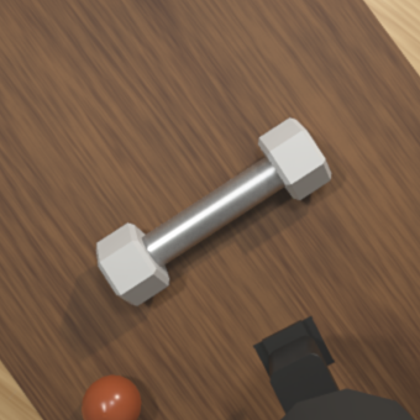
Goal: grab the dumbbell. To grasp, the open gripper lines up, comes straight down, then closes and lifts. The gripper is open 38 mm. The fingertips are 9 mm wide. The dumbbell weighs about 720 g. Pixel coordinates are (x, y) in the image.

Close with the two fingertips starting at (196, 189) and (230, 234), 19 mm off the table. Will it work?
Yes
